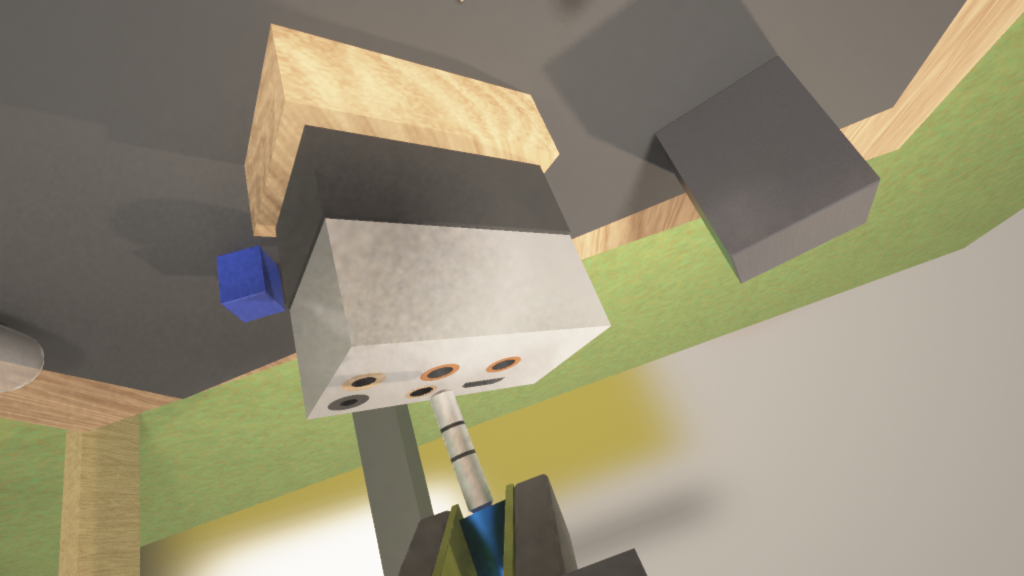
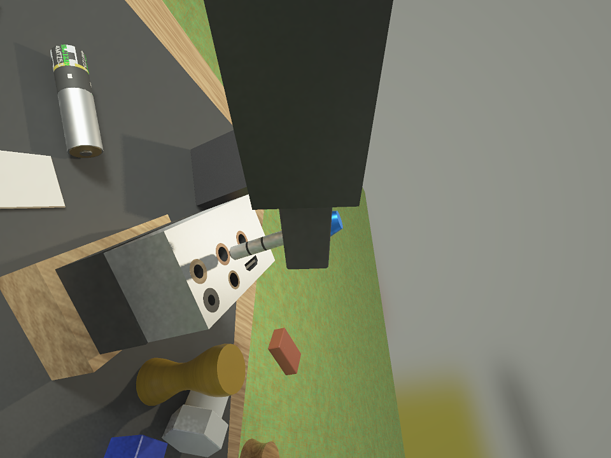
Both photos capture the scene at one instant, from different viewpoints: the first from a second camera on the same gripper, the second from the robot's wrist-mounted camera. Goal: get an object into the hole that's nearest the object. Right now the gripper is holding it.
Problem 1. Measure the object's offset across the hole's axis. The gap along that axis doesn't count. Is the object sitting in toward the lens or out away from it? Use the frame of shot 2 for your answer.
in

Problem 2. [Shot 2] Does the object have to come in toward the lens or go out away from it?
out

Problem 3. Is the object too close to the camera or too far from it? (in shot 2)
Too close

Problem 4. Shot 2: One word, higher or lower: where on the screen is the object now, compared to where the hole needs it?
lower

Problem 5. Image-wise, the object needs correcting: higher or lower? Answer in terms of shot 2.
Higher

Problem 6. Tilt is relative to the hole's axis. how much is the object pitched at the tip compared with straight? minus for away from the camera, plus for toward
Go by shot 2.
+5°

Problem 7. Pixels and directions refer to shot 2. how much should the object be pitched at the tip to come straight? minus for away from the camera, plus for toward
-5°
